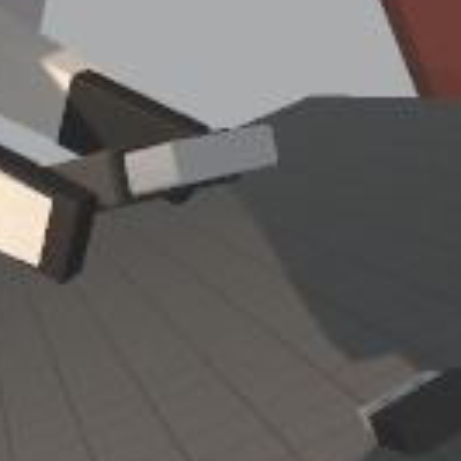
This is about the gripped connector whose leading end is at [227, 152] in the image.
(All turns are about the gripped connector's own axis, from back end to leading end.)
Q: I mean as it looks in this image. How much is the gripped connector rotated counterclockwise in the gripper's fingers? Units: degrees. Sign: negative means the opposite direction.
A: -13
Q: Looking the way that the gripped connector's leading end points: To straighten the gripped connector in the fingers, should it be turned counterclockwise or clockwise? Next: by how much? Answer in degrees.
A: 13° clockwise
